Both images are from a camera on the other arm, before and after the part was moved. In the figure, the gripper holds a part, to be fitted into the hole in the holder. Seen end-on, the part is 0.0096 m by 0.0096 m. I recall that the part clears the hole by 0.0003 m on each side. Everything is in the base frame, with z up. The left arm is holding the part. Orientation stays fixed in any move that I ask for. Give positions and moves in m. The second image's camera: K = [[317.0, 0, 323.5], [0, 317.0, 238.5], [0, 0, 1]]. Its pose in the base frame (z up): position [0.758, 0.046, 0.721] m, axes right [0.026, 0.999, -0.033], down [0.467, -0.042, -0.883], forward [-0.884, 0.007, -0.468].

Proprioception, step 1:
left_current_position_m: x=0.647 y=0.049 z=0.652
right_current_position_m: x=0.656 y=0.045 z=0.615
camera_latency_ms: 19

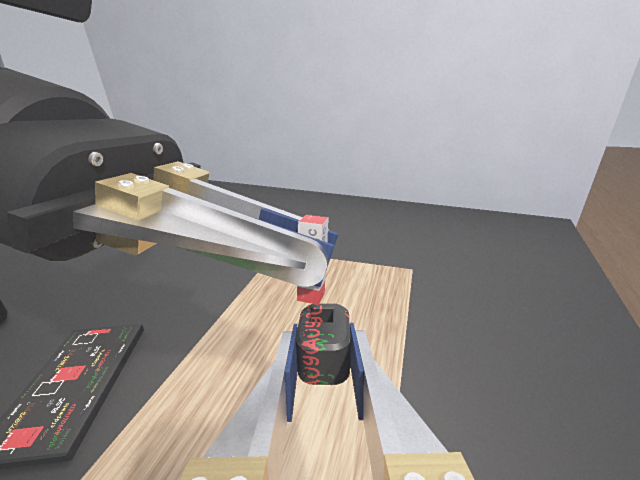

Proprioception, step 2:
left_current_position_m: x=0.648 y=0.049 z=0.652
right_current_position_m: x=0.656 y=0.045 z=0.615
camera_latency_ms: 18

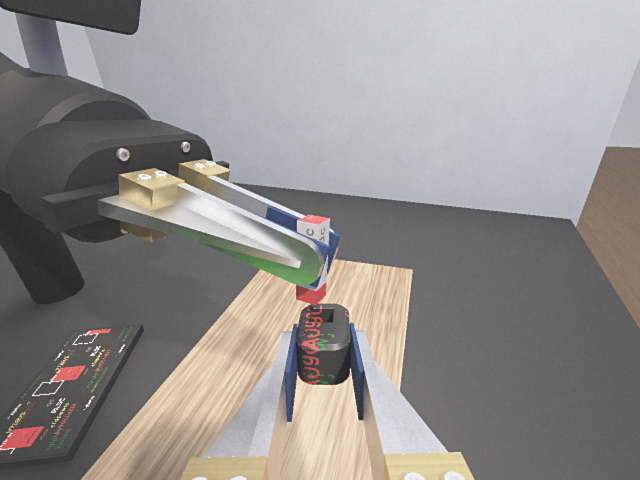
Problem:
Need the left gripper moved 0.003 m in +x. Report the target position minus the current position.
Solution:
x=0.003 y=0.000 z=0.000
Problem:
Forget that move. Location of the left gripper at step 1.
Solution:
x=0.647 y=0.049 z=0.652
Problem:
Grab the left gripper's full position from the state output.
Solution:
x=0.648 y=0.049 z=0.652
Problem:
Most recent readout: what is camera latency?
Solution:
18 ms
